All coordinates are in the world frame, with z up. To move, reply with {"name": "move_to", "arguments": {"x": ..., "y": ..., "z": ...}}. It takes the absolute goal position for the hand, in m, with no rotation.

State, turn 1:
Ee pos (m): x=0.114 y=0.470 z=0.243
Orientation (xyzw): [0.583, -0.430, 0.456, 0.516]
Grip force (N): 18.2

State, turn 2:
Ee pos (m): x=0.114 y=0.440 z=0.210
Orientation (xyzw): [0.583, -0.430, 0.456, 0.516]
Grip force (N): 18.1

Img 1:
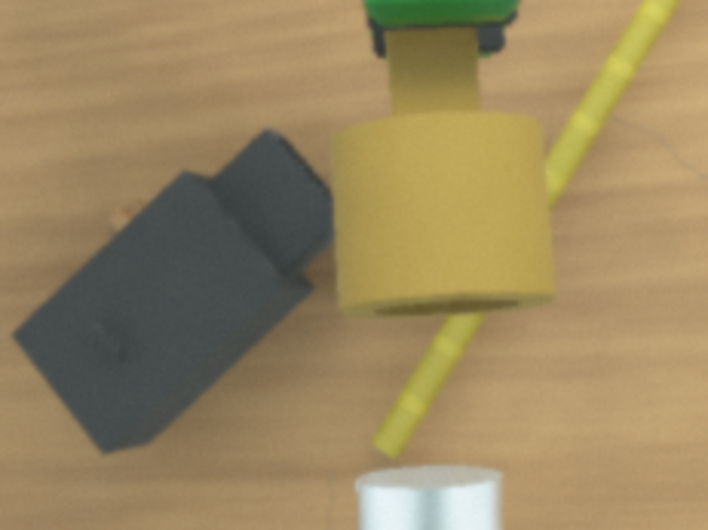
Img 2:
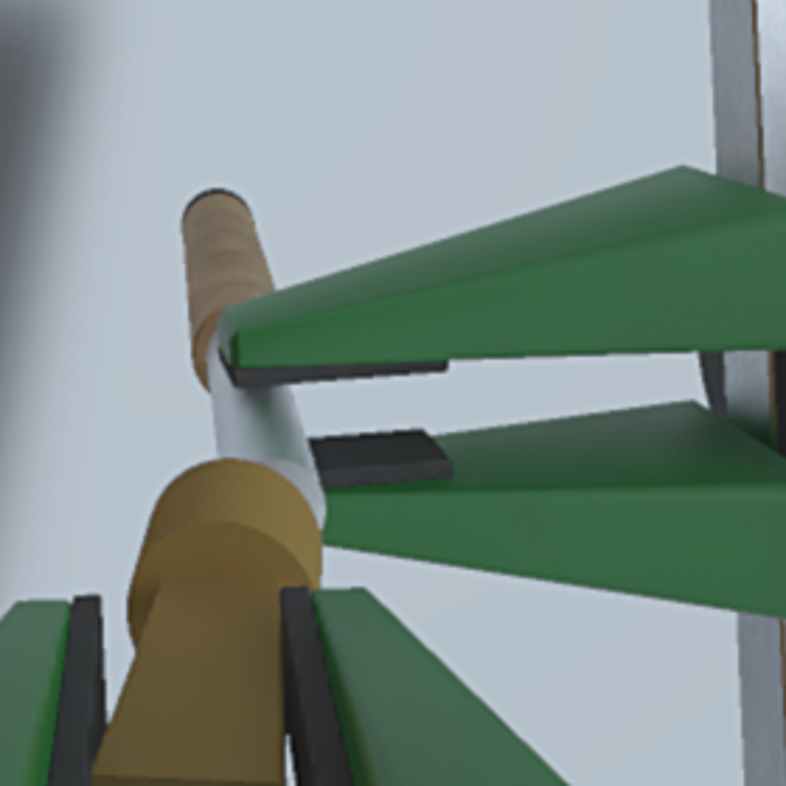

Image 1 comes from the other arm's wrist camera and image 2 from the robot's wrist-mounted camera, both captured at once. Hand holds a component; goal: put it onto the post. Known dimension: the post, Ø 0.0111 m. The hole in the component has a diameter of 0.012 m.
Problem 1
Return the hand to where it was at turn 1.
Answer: {"name": "move_to", "arguments": {"x": 0.114, "y": 0.470, "z": 0.243}}
